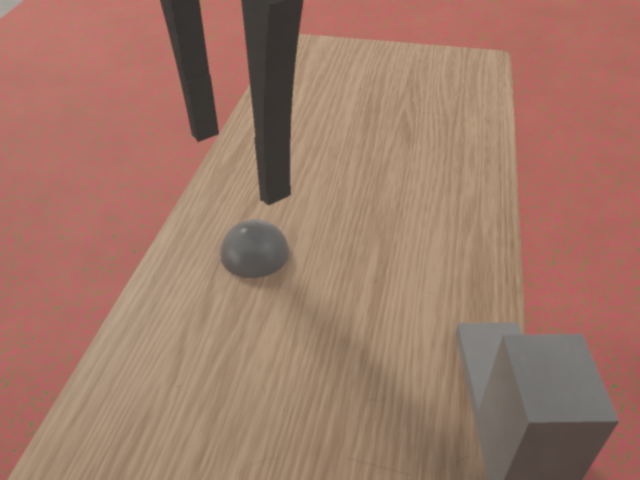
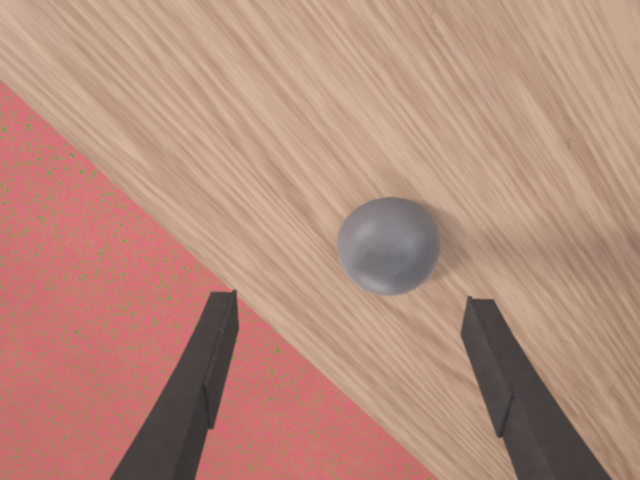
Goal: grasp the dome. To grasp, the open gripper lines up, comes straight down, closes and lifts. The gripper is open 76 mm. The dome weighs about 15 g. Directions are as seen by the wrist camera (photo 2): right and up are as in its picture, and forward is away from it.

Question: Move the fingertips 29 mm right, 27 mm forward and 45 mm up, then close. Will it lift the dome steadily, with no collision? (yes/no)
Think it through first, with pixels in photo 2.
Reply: Open fingertips: (323, 185) and (518, 190)
Their height above the table: 13 mm
Way in: clear.
Between the pads: nothing. They close 5 mm to the side of it.
Answer: no

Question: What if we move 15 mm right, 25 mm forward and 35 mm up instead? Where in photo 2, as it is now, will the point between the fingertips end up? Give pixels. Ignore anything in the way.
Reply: (386, 213)

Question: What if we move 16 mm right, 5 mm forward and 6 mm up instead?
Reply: (395, 294)
